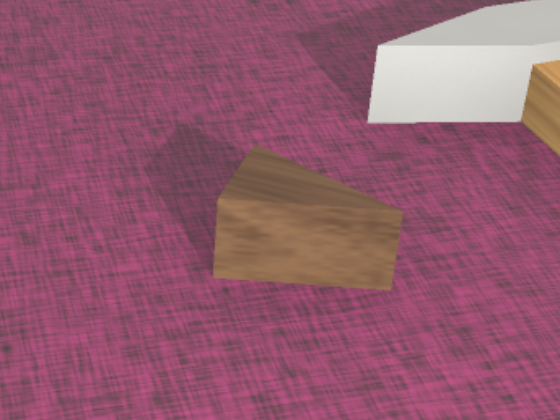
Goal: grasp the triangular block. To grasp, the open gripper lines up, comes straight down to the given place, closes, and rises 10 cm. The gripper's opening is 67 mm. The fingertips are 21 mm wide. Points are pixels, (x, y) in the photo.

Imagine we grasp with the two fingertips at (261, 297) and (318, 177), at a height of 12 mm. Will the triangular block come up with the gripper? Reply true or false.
true
